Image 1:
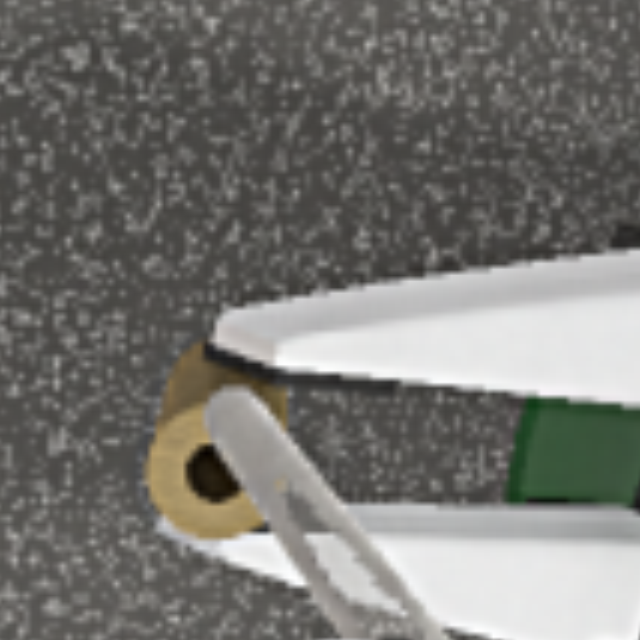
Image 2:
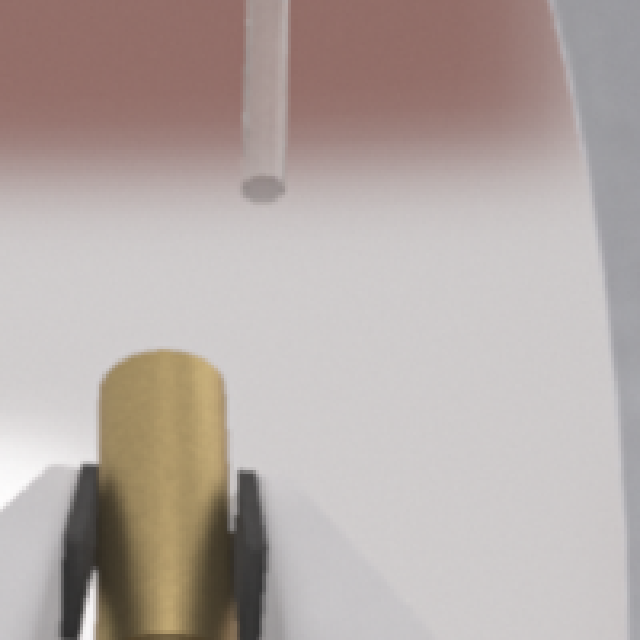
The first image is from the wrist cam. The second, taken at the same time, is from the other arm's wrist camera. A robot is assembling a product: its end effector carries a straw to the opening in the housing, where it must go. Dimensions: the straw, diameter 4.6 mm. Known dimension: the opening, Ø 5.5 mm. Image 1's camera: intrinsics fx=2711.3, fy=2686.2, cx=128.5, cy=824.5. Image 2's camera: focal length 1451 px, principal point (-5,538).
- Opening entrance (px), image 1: (216,472)
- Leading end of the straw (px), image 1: (233,417)
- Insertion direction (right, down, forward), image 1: [0.06, -0.34, 0.94]
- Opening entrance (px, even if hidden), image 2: (162,393)
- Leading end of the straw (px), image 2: (263,189)
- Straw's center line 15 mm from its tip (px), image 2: (265,86)
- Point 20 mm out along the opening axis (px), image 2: (160,248)
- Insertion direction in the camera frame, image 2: [-0.06, 0.81, -0.58]
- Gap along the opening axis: 30.0 mm
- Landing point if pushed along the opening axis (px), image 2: (278,399)
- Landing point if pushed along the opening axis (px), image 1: (242,348)
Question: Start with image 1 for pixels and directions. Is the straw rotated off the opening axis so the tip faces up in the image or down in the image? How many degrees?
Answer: 0.8° down
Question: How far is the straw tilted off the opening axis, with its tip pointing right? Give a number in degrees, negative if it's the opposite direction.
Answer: -9.0
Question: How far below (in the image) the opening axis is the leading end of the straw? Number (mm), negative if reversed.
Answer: -11.0
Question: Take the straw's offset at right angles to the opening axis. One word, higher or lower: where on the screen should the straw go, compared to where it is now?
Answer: lower
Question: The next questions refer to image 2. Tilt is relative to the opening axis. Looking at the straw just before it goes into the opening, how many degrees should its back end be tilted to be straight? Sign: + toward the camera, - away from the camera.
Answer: -8.1°
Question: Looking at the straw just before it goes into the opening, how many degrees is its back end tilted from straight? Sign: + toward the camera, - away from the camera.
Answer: +8.1°
